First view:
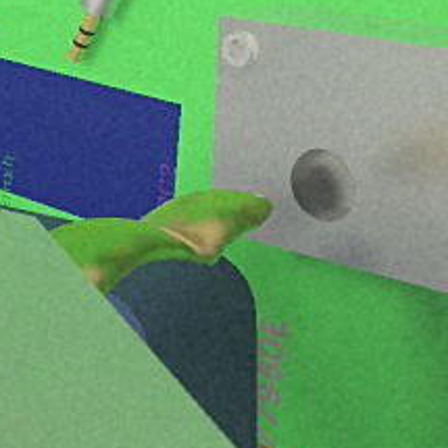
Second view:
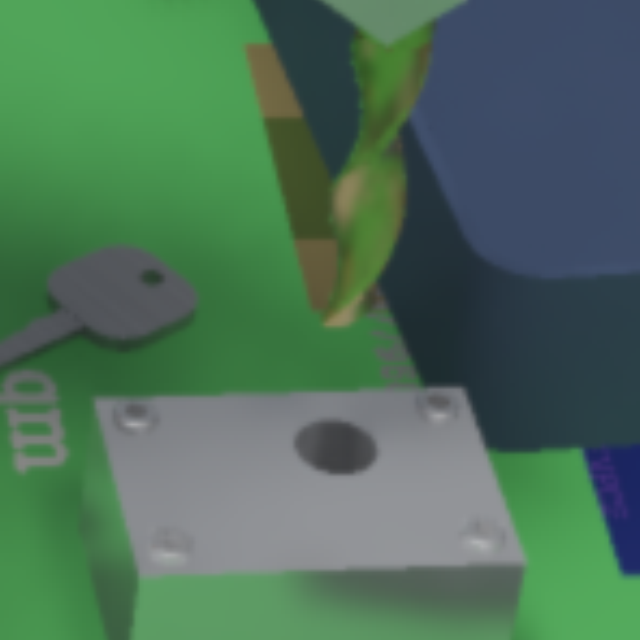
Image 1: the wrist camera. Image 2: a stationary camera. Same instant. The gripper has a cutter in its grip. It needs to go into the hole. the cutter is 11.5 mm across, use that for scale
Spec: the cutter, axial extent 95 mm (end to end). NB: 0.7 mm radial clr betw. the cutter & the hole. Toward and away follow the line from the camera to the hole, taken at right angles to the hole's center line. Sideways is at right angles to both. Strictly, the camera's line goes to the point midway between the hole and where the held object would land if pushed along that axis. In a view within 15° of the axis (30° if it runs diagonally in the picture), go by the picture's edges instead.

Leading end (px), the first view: [245, 216]
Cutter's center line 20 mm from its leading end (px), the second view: [365, 206]
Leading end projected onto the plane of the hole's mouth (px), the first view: [330, 186]
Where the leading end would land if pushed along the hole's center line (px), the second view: [326, 448]
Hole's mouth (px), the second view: [336, 447]
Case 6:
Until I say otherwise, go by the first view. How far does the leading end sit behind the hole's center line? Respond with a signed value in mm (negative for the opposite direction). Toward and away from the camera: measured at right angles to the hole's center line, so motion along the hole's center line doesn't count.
-1.4
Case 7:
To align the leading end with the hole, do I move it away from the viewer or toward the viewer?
Away
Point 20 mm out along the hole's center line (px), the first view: [261, 206]
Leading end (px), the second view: [348, 308]
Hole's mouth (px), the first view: [322, 185]
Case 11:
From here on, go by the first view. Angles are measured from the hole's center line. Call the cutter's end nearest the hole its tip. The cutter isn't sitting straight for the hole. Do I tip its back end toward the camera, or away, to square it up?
Away
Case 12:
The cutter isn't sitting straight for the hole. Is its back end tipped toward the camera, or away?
Toward
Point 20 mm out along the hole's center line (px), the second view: [352, 346]
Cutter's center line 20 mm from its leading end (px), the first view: [173, 237]
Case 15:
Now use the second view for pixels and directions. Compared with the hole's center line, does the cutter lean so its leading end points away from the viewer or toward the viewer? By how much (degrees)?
2.3° away
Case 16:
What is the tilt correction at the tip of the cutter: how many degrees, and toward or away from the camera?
2.3° toward the camera
